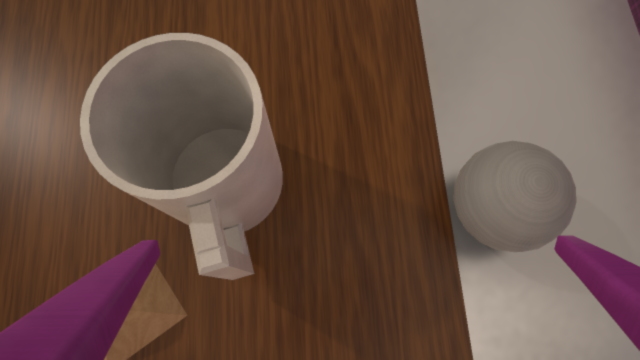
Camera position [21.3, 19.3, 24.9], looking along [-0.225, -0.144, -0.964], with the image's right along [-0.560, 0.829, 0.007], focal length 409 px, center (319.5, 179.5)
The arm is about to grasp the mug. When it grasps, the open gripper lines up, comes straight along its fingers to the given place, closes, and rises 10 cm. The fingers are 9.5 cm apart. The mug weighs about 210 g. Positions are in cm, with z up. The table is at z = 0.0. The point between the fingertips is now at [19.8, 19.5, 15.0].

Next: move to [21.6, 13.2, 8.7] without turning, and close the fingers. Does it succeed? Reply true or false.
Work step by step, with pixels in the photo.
Open fingertips: [69, 213] and [306, 210]
Their height above the table: 8.7 cm
Way in: clear.
The fingers overlap it by 0.2 cm from their tips.
They meet a corner or a slope.
That's too steep for friction to hold.
Answer: false
